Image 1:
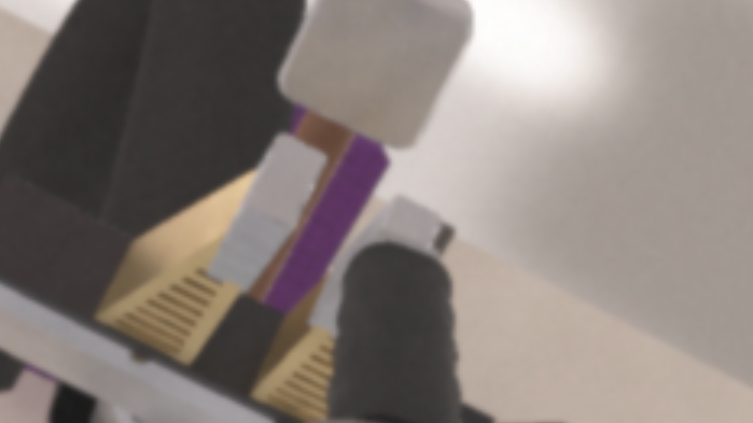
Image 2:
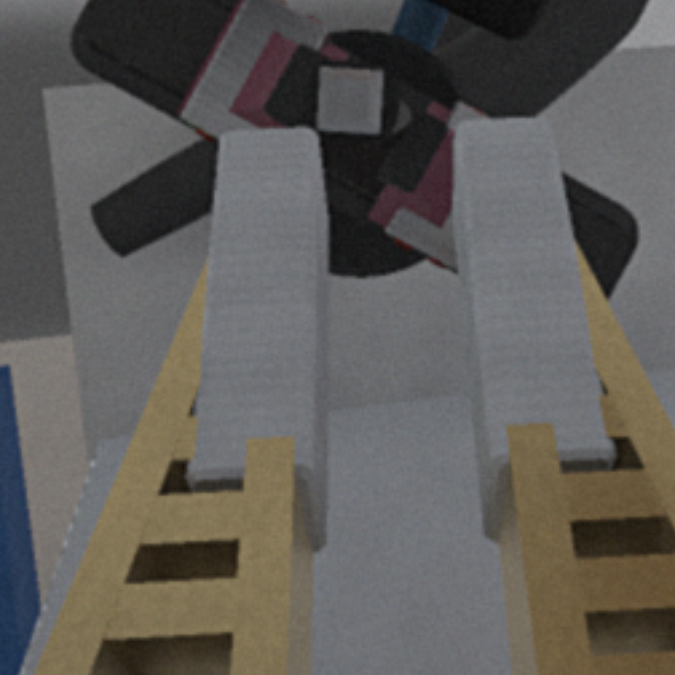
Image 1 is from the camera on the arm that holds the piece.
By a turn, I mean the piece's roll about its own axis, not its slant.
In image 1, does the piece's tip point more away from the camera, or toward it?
Away
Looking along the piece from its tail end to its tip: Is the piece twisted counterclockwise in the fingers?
No
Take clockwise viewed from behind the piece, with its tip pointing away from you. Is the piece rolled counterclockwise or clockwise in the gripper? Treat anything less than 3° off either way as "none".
Clockwise
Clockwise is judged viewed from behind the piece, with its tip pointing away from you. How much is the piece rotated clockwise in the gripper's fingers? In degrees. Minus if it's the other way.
25
